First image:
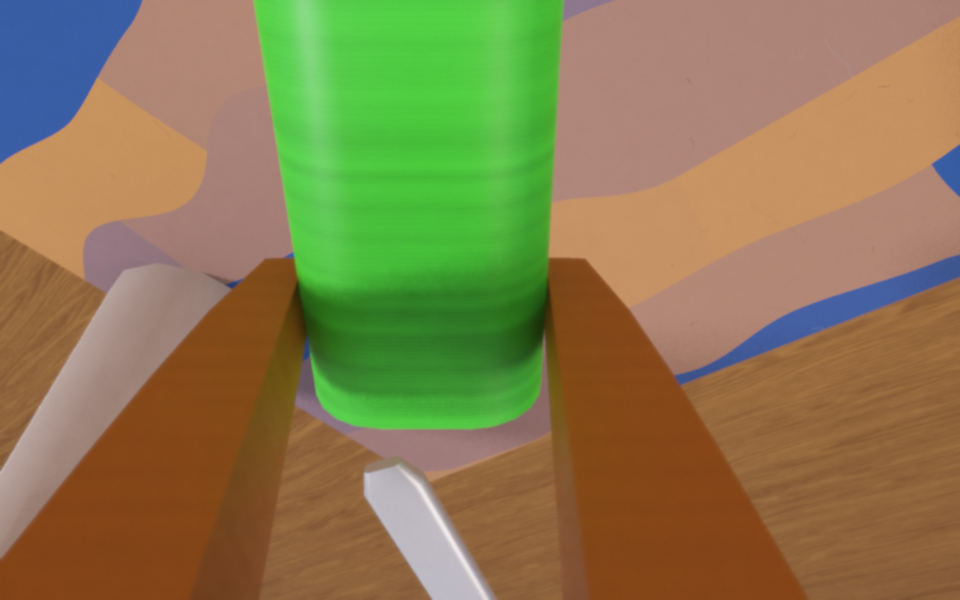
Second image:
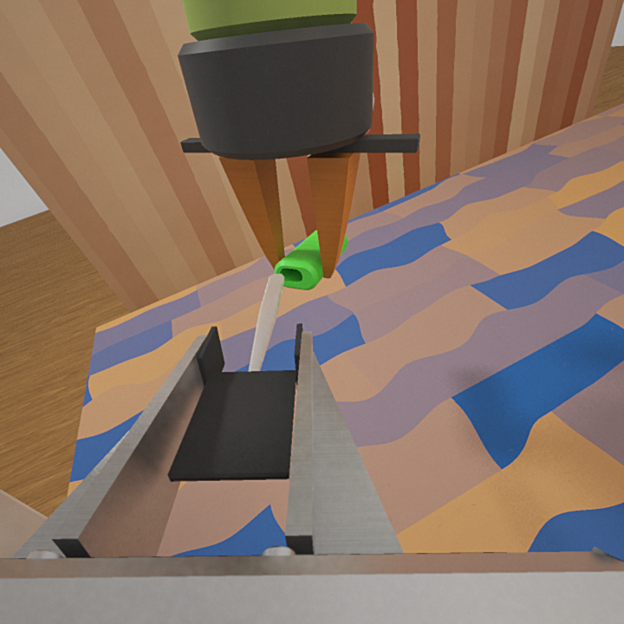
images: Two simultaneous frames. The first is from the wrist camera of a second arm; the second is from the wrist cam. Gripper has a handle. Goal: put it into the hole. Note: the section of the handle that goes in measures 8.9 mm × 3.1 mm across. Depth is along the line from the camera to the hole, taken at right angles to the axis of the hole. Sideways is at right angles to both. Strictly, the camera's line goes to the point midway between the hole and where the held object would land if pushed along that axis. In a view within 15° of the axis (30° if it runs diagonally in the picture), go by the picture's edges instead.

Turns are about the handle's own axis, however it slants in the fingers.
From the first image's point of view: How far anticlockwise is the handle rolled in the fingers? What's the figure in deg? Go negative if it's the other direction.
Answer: 0
